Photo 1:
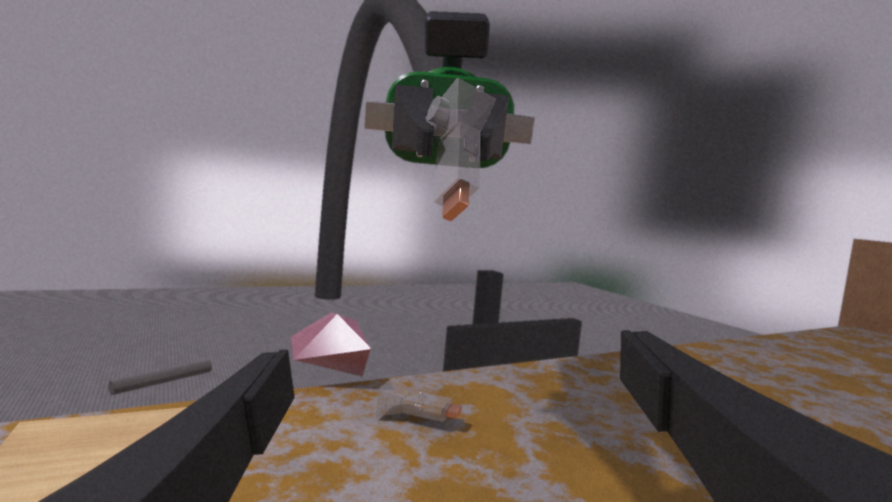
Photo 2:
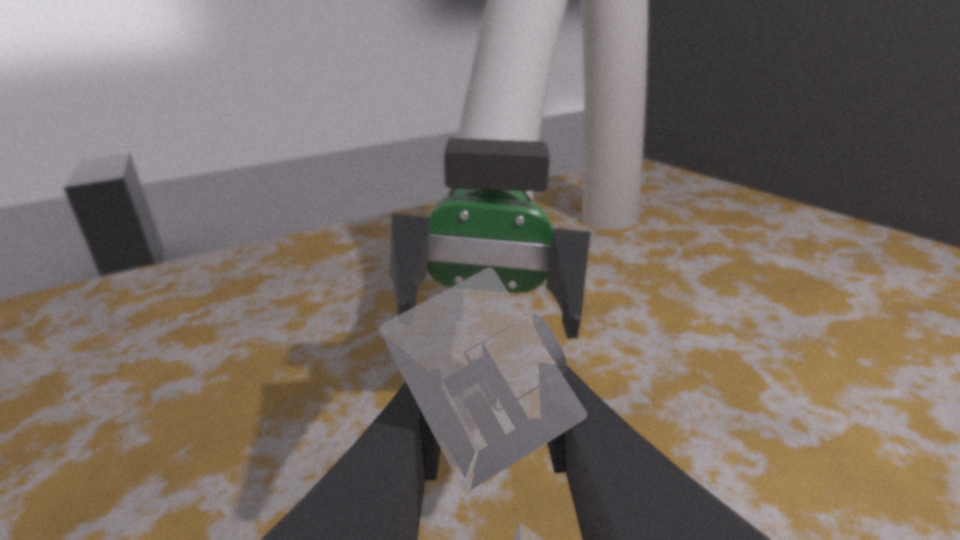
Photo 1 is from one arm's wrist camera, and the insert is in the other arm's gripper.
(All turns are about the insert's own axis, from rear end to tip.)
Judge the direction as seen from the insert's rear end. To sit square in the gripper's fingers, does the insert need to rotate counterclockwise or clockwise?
clockwise
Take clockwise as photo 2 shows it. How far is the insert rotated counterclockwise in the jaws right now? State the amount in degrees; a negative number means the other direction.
27.2
